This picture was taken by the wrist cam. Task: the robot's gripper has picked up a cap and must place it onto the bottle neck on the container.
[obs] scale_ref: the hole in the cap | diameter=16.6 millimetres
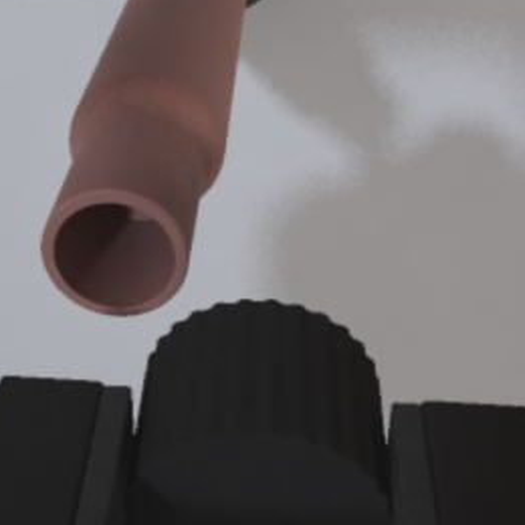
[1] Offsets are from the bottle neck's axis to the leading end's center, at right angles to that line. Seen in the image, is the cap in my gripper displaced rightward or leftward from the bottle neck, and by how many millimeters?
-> Rightward, 16.0 mm

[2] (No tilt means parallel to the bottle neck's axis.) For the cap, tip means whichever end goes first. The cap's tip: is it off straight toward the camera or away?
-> Toward, by 6°.

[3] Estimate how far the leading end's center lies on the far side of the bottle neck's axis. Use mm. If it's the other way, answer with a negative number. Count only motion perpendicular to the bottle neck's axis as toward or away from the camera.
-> 4.8

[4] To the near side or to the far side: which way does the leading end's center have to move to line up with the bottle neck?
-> Near side

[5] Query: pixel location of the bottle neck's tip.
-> (113, 256)

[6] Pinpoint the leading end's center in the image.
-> (261, 387)

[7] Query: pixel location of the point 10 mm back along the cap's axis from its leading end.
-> (258, 480)

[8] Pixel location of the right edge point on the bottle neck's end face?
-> (188, 269)

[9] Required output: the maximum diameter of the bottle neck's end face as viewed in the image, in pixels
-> 151

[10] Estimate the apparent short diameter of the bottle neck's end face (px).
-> 125

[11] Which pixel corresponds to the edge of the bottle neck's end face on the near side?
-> (121, 191)

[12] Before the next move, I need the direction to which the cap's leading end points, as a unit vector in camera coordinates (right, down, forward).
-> [0.09, -0.47, 0.88]

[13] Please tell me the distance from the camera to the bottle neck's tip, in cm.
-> 10.1 cm

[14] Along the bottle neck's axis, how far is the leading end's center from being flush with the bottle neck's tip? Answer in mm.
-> 9.5 mm

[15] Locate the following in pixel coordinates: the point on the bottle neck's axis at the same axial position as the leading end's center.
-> (96, 316)

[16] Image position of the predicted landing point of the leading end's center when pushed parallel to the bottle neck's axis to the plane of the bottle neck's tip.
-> (263, 321)
